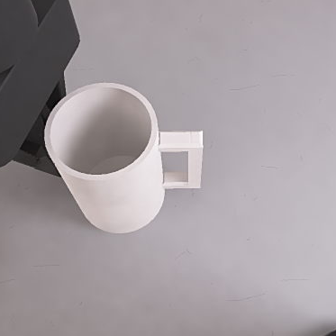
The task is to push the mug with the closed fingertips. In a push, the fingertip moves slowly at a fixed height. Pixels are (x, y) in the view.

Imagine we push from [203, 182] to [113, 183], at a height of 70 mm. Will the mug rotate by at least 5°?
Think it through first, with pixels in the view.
In the view, it goes mostly left.
The center of mass is at [123, 168]. Projected to the push's height, it's at [117, 150].
The push's line passes below the center of mass.
Pushing left, below the center of mass, turns it clockwise.
Answer: Yes.
